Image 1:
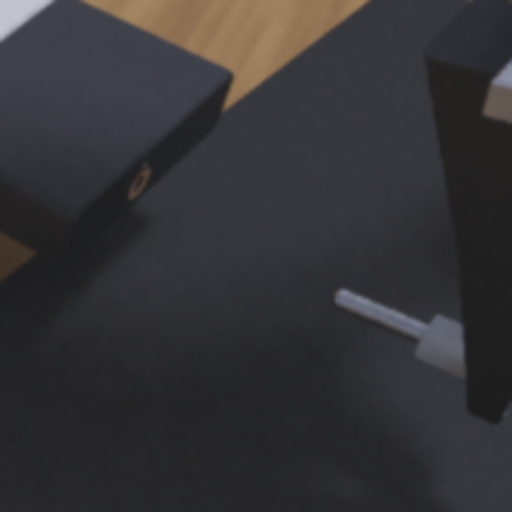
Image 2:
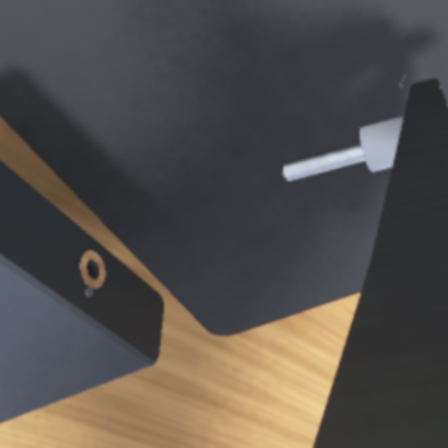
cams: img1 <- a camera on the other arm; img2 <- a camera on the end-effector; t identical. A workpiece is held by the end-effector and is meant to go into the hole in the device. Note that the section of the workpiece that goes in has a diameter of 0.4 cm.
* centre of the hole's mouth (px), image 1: (139, 183)
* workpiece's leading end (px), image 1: (335, 297)
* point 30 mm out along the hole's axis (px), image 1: (269, 253)
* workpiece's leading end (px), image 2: (284, 171)
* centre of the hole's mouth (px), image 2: (93, 269)
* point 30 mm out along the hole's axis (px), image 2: (225, 217)
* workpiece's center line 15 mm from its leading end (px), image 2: (353, 153)
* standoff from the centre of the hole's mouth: 44.5 mm
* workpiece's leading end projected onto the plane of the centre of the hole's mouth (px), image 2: (90, 248)
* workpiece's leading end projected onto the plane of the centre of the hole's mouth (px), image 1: (139, 192)
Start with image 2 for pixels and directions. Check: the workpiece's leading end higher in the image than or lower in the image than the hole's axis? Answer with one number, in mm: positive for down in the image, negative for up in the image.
-4.1
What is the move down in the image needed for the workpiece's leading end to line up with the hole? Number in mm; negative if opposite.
4.1
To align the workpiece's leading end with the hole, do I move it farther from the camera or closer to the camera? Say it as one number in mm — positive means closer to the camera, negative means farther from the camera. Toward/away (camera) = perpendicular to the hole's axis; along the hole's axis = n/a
1.2
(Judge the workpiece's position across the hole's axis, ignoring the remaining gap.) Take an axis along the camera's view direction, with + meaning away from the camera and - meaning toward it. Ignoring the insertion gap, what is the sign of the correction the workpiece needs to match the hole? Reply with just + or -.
-
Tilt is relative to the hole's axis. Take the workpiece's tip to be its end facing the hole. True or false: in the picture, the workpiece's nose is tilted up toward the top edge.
True
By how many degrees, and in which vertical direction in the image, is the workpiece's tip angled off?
6° up
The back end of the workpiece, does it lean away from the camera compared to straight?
No
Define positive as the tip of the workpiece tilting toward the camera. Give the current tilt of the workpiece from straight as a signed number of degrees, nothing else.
-5
